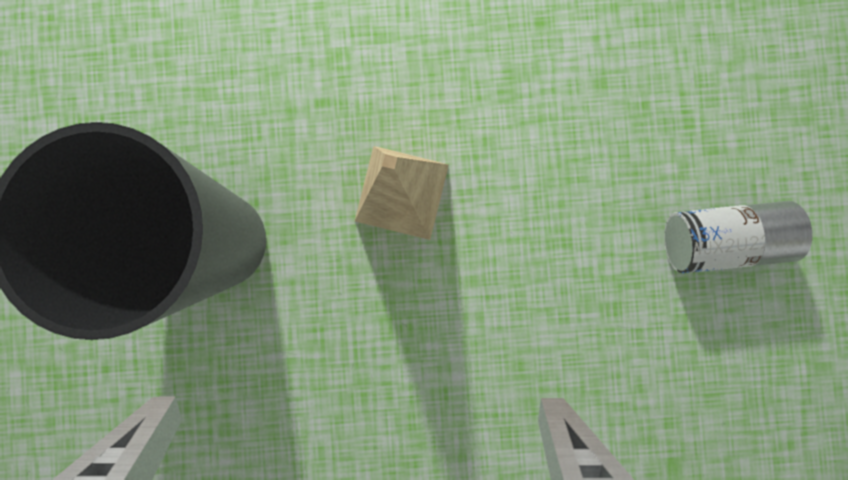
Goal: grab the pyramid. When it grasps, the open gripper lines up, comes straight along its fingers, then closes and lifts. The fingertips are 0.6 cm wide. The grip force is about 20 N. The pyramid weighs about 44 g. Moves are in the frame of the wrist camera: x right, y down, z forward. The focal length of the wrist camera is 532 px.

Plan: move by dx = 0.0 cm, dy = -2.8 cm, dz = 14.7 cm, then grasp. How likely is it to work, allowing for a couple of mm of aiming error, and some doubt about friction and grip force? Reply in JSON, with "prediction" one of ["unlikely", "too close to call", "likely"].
{"prediction": "unlikely"}
